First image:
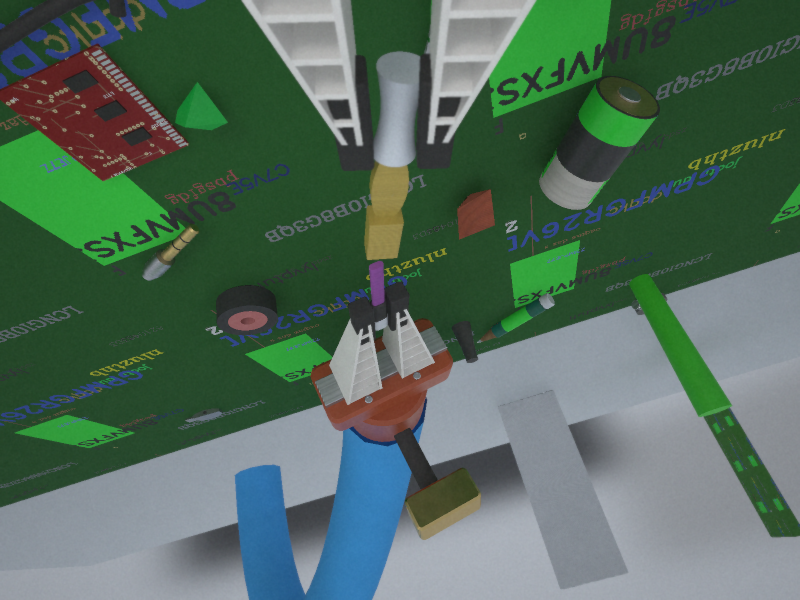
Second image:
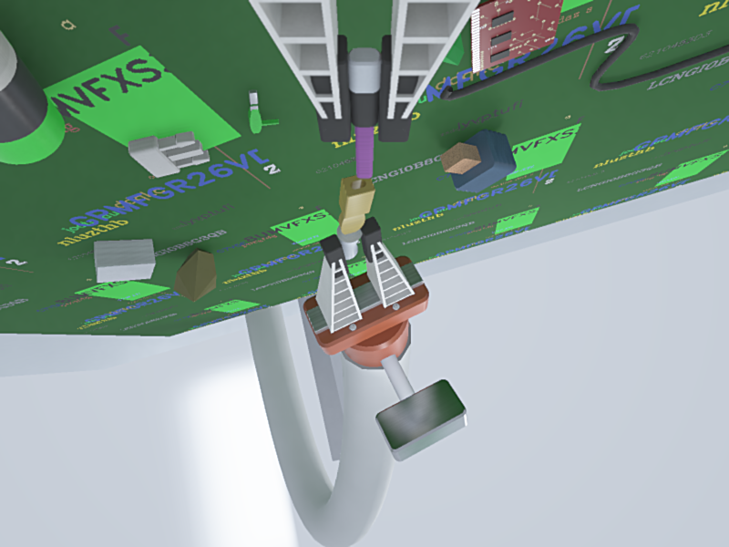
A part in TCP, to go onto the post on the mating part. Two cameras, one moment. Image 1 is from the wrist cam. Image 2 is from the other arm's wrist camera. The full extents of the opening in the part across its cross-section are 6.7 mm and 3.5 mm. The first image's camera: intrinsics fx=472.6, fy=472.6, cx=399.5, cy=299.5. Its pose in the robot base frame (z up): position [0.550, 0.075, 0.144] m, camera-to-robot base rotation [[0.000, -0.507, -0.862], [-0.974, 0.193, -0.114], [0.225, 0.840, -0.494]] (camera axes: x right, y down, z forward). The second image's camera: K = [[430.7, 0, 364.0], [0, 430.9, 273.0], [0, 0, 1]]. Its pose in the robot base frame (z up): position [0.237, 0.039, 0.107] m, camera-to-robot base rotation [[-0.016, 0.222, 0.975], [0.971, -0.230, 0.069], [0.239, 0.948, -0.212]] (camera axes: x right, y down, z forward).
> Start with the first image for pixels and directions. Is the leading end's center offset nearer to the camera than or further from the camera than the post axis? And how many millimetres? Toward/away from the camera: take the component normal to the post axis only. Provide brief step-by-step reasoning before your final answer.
The first image: leading end at (380, 249), post at (376, 265)
The second image: leading end at (358, 184), post at (364, 174)
Let g be the gap along the axis, d the offset away from the first image's camera, and s the offset to the right in the first image
s ≈ 2.1 mm
In the first image it looks 5.9 mm out along the axis: 0.51 g + 0.86 d - 0.01 s = 5.9
In the second image it looks 3.9 mm out along the axis: 0.49 g - 0.8 d + 0.34 s = 3.9
Solving: g = 9.0 mm, d = 1.5 mm
Answer: 1.5 mm further
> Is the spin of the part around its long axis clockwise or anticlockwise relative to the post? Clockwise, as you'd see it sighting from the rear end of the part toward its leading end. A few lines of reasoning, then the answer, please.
Across its leading end, its midline runs from (365, 251) to (395, 248)
Matched to the post, that would run from (366, 254) to (394, 245)
So it's rolled about 18° clockwise
Answer: Clockwise
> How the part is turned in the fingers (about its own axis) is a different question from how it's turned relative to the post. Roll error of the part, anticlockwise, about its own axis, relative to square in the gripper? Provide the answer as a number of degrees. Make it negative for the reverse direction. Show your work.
Across its leading end, its midline runs from (365, 251) to (395, 248)
Square in the fingers, that would run from (365, 249) to (396, 250)
So it's rolled about 8° anticlockwise
Answer: 8
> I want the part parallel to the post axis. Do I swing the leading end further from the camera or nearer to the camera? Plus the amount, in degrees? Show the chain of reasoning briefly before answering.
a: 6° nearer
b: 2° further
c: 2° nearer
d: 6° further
Leading end at (380, 249)
50 mm back along its center line: (392, 153)
If it were straight, that would be at (377, 158)
The difference has a component of 5.0 px further from the camera
At about 2.55 px/mm, that's 5.0 / 2.55 = 2.0 mm
Its rear end leans asin(2.0 / 50) = 2° that way, so its leading end points nearer to the camera
Answer: b
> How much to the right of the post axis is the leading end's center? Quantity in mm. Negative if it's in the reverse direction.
2.1
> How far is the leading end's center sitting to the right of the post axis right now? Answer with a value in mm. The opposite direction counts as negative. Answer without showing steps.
2.1
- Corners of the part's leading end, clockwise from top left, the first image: (364, 241), (394, 239), (397, 258), (366, 260)
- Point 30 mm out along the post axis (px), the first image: (373, 221)
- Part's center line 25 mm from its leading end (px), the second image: (353, 210)
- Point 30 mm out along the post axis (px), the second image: (364, 207)
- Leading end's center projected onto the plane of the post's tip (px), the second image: (357, 173)
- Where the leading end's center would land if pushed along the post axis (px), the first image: (381, 261)
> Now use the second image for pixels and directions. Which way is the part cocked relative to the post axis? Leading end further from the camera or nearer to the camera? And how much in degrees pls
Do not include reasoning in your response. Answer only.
0°
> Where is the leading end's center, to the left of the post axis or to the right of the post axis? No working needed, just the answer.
Left
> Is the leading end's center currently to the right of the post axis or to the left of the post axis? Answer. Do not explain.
Left
